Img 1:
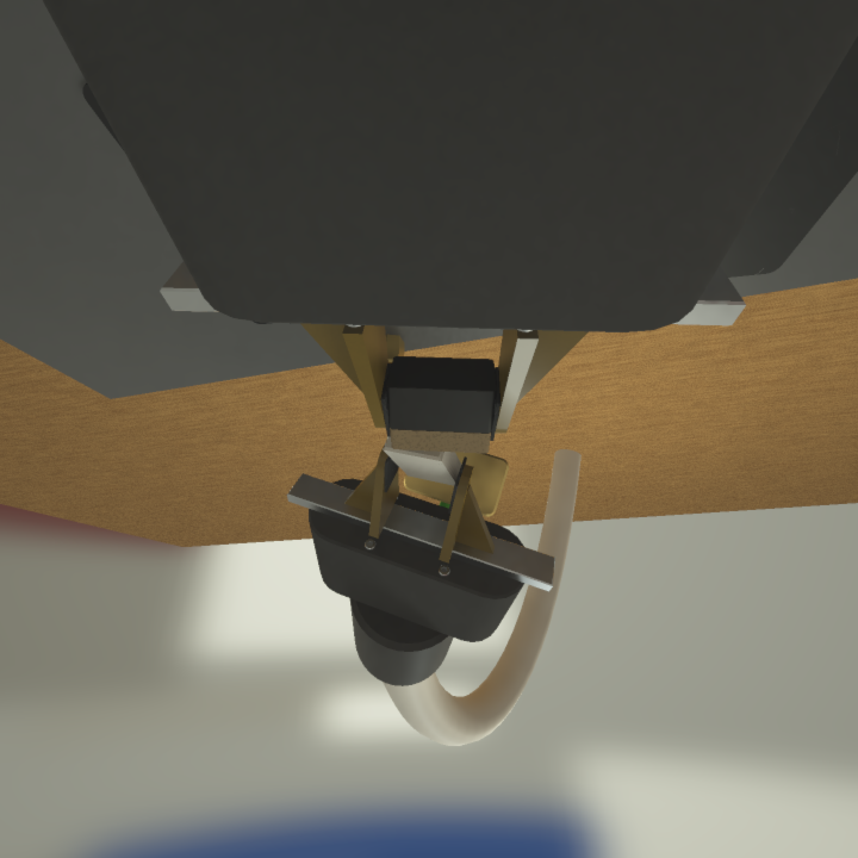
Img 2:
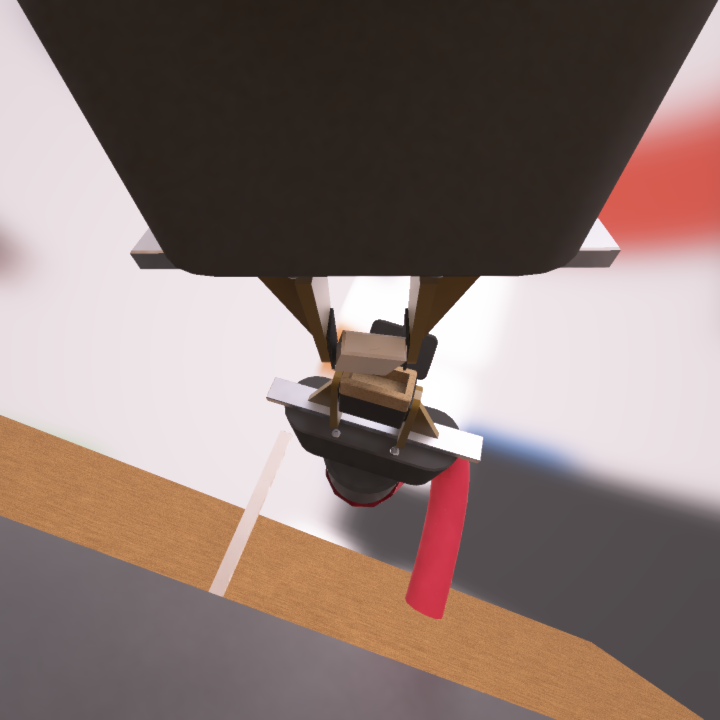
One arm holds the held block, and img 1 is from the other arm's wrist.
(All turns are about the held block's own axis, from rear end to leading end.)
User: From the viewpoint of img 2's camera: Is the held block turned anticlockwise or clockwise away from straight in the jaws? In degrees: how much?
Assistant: 3° clockwise
